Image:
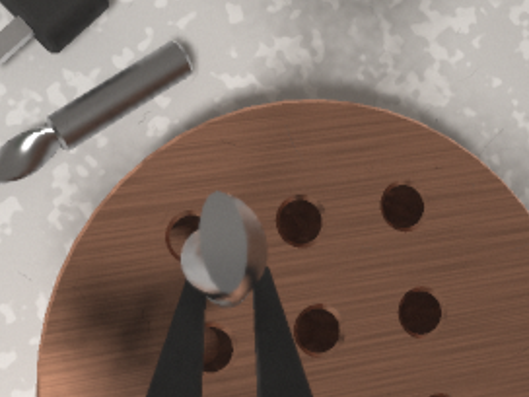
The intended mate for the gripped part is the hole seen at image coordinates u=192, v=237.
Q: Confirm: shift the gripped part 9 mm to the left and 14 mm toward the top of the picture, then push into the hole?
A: Not yet. Swing the gripped part's back end 9° to the right, pivoting on its leading end. Then make that move, and push it straight in.
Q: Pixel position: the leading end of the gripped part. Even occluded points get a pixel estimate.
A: (226, 285)
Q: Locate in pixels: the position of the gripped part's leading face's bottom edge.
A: (226, 303)
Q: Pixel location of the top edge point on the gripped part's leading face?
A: (226, 267)
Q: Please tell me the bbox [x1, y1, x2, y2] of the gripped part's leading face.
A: [208, 267, 244, 303]
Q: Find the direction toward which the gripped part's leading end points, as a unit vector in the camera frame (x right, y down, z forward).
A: [0.00, 0.05, 1.00]
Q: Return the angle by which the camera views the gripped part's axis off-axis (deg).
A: 3
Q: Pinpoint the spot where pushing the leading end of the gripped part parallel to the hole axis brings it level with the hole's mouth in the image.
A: (223, 286)
